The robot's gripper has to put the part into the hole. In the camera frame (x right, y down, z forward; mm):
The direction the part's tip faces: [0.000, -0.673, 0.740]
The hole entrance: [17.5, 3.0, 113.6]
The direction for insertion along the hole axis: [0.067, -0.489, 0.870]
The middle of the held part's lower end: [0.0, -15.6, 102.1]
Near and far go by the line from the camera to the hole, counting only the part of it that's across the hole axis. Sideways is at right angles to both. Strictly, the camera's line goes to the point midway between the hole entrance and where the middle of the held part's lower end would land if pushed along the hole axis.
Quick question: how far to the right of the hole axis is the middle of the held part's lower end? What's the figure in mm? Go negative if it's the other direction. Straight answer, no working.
-16
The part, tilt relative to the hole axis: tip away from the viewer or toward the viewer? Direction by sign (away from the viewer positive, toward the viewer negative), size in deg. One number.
-13
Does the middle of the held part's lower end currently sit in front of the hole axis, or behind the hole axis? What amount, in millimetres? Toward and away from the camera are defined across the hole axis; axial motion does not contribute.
in front, 23 mm
